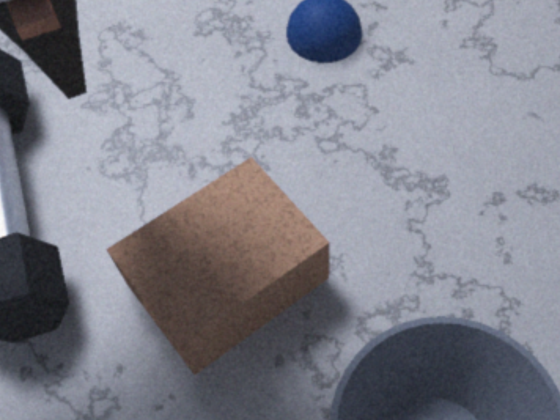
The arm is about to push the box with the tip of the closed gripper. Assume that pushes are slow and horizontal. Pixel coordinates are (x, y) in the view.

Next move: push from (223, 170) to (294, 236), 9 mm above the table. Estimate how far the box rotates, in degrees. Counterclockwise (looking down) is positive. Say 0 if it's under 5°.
-41
